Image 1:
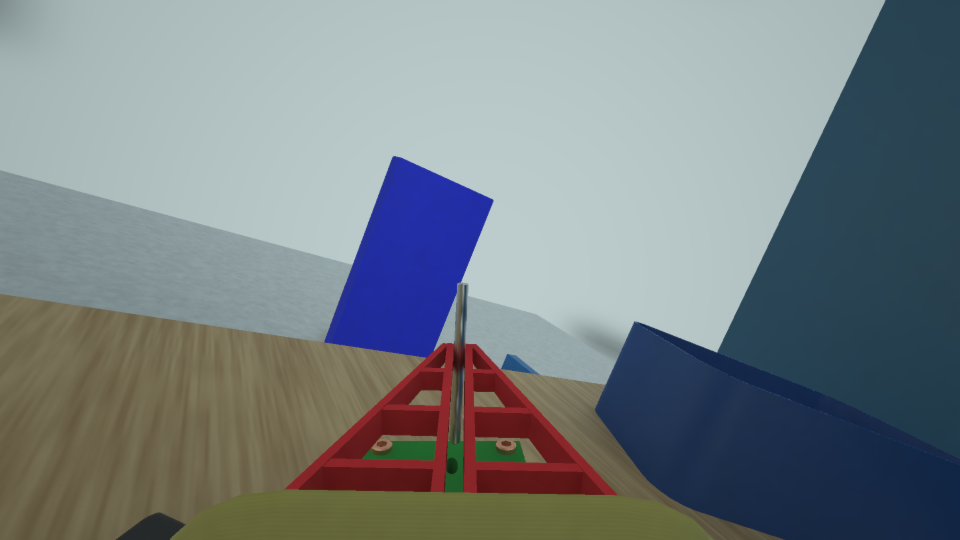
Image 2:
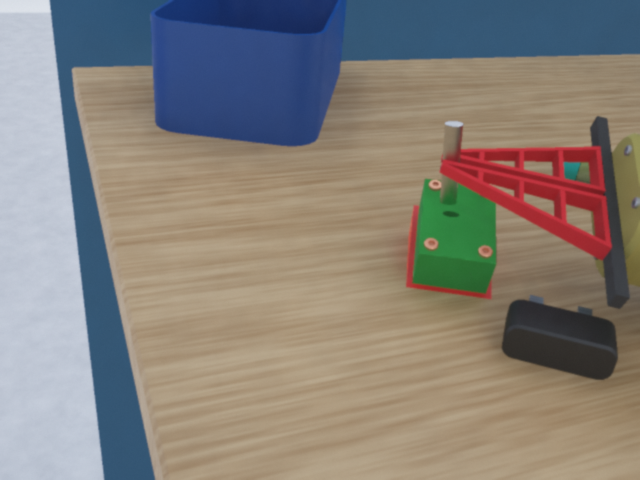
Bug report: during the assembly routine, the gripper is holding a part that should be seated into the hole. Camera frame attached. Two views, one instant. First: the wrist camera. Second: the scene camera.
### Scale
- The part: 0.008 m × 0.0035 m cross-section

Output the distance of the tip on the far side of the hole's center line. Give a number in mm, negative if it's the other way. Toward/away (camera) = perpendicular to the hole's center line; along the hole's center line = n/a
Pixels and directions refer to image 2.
0
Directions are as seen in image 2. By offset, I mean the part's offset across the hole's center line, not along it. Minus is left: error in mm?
-3 mm
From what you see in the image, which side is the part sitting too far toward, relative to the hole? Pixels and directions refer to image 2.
The left
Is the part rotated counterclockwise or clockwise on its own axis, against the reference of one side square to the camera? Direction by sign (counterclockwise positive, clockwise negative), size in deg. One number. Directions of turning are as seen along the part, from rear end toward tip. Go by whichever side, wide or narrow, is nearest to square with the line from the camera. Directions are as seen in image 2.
-1.0
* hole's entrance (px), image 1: (451, 465)
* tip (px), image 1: (454, 439)
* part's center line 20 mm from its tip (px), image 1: (458, 375)
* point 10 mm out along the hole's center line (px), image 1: (452, 434)
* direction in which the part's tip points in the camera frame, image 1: [-0.05, 1.00, 0.02]
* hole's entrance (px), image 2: (450, 214)
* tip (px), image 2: (448, 202)
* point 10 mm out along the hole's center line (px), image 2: (454, 200)
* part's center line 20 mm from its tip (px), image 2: (450, 172)
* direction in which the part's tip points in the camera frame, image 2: [0.08, 0.68, 0.73]
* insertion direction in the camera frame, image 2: [-0.03, 0.65, 0.76]
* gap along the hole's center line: 7 mm
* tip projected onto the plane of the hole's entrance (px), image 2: (445, 212)
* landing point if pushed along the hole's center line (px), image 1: (454, 460)
